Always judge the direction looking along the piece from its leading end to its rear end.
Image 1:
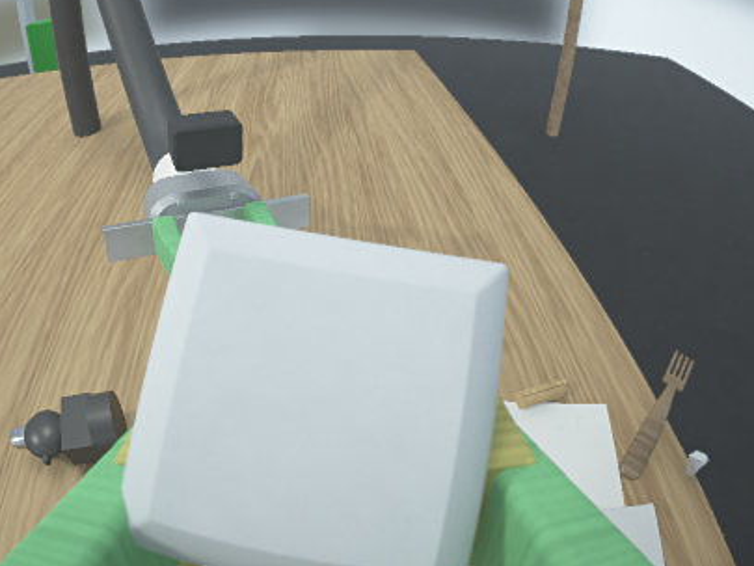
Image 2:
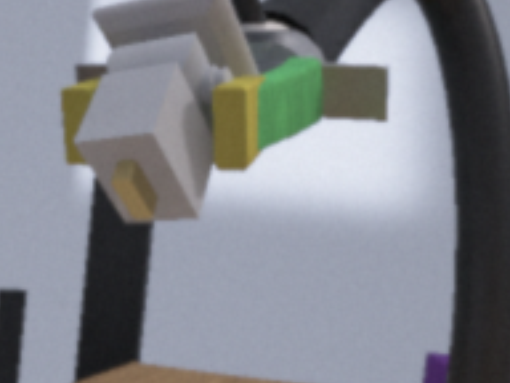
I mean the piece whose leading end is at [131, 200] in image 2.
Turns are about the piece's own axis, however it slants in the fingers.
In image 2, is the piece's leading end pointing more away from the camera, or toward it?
Toward
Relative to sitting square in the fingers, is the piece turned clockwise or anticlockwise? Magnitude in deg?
Anticlockwise, 10 degrees
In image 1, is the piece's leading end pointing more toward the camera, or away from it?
Away
